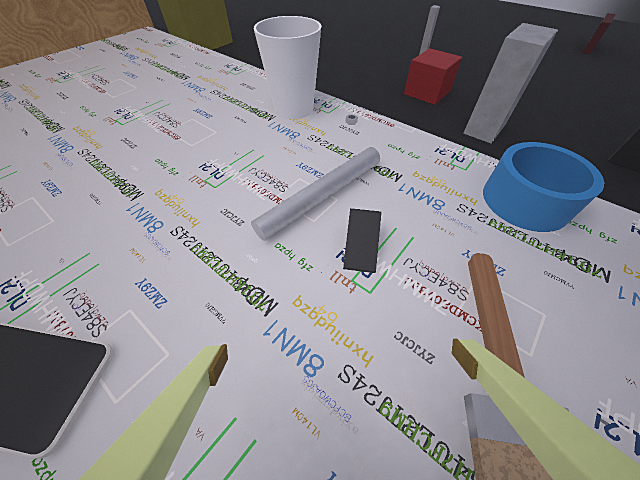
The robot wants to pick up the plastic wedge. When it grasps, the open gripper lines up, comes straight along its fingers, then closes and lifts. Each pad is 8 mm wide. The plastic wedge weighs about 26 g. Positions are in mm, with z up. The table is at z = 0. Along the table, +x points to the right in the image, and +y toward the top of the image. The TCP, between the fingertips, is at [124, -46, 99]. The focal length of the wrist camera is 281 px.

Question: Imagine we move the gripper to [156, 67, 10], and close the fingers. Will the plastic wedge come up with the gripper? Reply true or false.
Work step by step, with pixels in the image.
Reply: Open fingertips: [308, 257] and [417, 254]
Their height above the table: 10 mm
Way in: clear.
The fingers overlap it by 1 mm from their tips.
They meet a corner or a slope.
That's too steep for friction to hold.
Answer: false
